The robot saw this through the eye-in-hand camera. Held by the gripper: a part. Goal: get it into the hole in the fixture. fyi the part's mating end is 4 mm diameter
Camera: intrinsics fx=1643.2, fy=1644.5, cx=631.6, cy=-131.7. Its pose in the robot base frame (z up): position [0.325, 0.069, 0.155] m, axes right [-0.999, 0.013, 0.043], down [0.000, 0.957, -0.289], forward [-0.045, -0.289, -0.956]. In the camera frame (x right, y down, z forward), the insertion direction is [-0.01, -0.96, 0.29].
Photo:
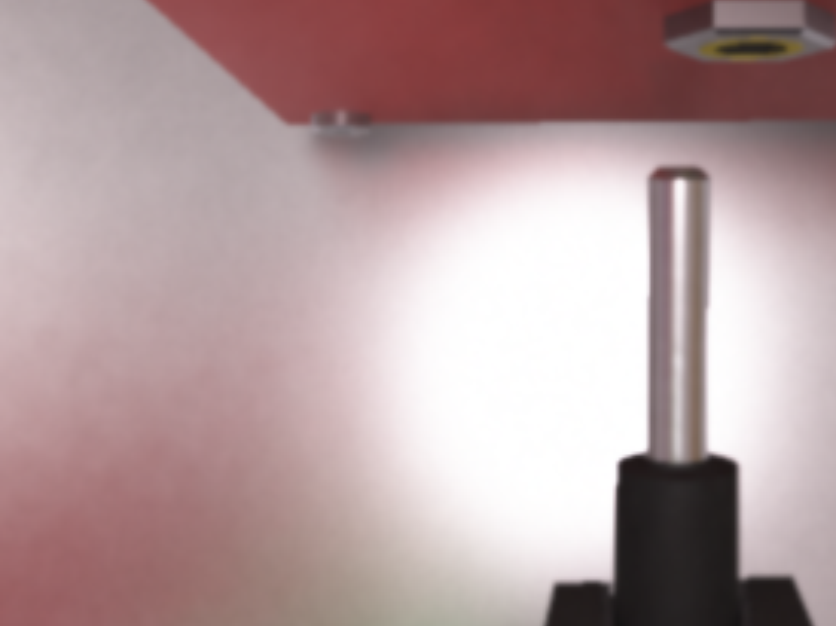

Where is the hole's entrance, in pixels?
[750, 48]

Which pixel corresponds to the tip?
[679, 167]

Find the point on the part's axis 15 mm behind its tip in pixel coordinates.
[677, 413]

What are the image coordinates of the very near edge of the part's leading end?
[678, 169]

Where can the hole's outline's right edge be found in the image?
[787, 48]

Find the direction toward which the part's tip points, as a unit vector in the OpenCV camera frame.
[0.01, -0.99, 0.10]

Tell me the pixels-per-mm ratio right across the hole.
16.0

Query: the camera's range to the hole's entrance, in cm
10.4 cm

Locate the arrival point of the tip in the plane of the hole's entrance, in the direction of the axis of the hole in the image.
[676, 56]

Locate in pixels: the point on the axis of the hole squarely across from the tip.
[754, 162]

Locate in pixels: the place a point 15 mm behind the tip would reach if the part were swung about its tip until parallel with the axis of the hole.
[684, 420]

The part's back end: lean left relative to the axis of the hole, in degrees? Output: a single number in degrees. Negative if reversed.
2

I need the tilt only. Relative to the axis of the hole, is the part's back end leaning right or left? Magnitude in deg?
2 deg left

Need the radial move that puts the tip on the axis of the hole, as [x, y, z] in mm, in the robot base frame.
[-4.5, 0.0, 2.5]

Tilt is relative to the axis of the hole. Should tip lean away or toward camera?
away

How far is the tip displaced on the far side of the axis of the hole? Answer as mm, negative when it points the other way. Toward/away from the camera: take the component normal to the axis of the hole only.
2.1

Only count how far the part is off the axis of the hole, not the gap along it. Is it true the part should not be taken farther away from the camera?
Yes

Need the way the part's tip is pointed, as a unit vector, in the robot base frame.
[-0.02, -0.98, 0.19]

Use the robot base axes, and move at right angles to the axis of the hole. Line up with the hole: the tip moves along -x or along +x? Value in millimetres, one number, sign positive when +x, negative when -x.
-4.5

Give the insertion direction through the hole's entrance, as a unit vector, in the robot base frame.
[0.00, -1.00, 0.00]
